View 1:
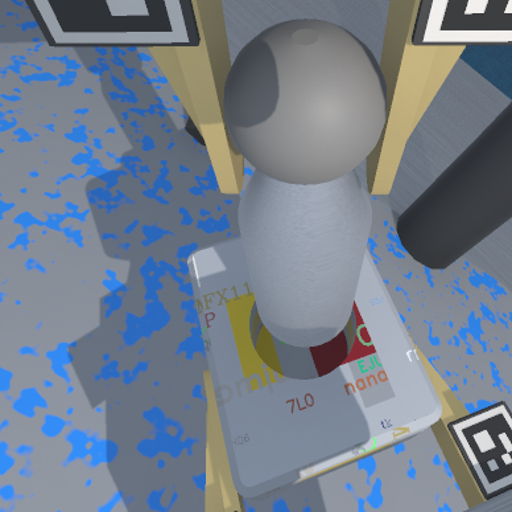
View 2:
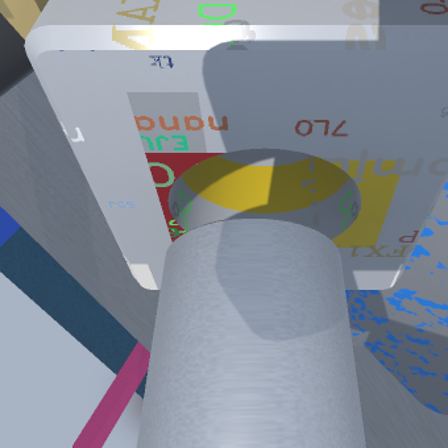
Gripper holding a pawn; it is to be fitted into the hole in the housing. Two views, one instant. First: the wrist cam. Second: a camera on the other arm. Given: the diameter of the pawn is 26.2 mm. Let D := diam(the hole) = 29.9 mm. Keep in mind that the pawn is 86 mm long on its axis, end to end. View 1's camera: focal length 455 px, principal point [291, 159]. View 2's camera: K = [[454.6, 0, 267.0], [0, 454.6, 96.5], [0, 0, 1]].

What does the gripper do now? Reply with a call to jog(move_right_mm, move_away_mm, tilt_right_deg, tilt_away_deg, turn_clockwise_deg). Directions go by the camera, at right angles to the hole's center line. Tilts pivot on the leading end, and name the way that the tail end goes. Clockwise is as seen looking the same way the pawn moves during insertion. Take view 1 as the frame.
jog(-0.2, -4.3, 1, 0, 0)
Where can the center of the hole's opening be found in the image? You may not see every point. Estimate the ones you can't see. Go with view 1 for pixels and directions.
[302, 321]
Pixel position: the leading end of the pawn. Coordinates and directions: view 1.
[304, 297]
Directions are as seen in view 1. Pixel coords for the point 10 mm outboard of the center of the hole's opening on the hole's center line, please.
[303, 308]
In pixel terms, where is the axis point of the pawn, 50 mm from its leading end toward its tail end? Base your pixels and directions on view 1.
[304, 196]
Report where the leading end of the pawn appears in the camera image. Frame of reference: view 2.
[253, 260]
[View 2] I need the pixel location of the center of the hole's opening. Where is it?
[265, 208]
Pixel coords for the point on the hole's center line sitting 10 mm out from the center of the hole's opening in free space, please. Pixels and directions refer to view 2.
[264, 271]
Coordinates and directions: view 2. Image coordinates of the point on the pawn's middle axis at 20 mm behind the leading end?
[251, 419]
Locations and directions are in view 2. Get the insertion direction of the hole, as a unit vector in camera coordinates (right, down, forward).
[0.00, -0.70, 0.71]
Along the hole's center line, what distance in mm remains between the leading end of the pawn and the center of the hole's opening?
7 mm
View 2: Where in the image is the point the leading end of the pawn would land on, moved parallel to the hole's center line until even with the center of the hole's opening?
[254, 221]
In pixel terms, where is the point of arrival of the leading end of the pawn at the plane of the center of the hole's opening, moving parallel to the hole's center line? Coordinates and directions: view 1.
[304, 306]
